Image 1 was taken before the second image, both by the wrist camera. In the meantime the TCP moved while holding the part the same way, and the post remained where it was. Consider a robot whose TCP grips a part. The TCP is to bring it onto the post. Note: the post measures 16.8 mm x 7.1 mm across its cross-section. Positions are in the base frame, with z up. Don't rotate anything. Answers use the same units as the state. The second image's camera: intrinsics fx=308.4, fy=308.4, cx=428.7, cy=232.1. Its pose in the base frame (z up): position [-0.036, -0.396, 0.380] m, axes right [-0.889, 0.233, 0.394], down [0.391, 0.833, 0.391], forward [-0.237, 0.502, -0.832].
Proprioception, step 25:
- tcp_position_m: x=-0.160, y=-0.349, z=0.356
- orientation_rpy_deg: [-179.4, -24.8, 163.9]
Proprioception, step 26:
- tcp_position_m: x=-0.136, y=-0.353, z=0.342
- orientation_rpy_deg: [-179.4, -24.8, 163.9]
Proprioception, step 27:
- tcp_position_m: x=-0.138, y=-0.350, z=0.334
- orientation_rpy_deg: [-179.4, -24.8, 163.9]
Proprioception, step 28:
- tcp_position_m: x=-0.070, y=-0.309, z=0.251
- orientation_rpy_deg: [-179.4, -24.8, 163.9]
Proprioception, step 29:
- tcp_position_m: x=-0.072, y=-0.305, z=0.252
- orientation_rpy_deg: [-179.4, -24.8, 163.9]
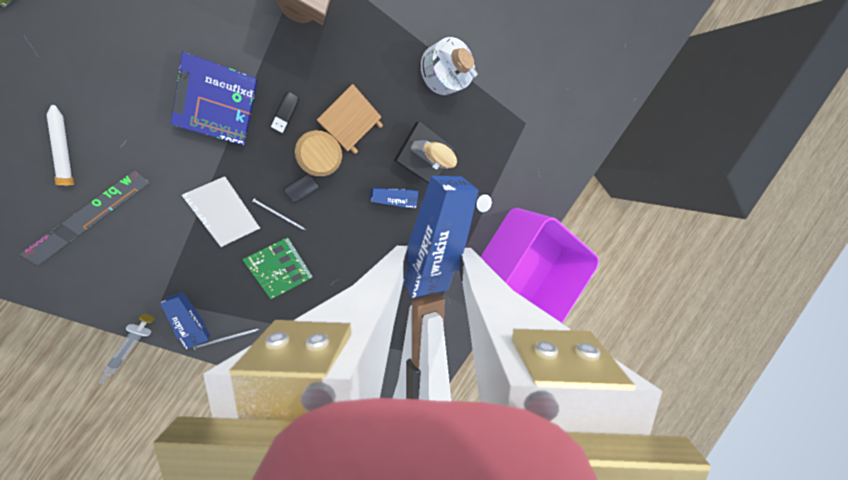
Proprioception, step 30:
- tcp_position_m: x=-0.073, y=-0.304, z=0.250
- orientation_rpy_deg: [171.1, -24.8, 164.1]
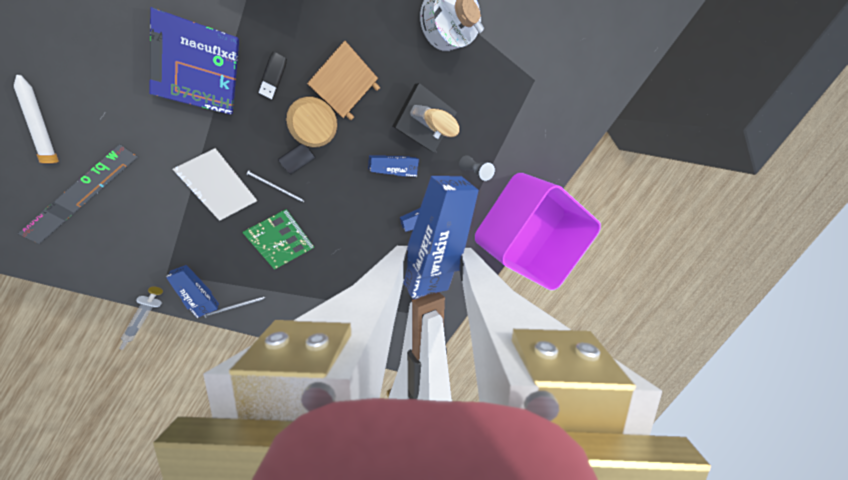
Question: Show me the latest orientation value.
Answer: [171.1, -24.8, 164.1]
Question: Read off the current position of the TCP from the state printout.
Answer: x=-0.073, y=-0.304, z=0.250
